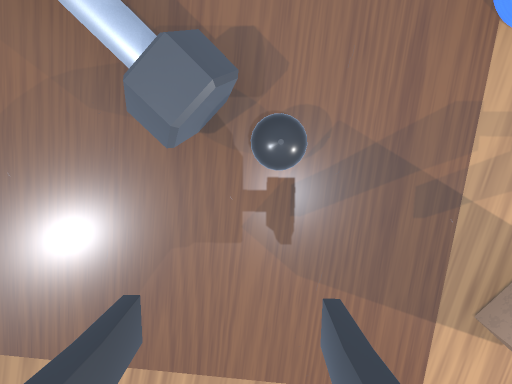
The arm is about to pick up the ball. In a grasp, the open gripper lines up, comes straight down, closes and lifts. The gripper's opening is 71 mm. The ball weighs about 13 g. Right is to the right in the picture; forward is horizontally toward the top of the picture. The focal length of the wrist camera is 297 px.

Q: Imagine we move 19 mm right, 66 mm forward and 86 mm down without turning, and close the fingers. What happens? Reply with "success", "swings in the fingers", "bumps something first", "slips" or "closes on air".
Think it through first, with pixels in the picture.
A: Open fingertips: (216, 149) and (326, 151)
Their height above the table: 9 mm
Way in: clear.
The fingers overlap it by 26 mm from their tips.
Width at the pads: 34 mm
Once gripped, the pads press on it head-on.
Weight: about 13 g
Center of mass: (278, 142), 5 mm horizontally from the middle of where it's gripped
The pads can hold that.
Answer: success

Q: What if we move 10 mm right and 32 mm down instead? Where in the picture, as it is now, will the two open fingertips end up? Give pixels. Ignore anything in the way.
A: (185, 282) and (327, 285)

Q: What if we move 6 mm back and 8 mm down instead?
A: (149, 321) and (317, 324)

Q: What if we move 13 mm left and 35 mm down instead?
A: (142, 280) and (281, 282)

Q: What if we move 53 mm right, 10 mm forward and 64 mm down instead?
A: (270, 244) and (389, 246)

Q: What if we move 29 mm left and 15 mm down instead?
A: (90, 300) and (250, 303)

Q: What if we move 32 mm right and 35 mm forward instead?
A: (221, 232) and (411, 236)

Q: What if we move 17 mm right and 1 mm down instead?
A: (184, 317) and (363, 321)

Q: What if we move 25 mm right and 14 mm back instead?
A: (206, 352) and (383, 356)
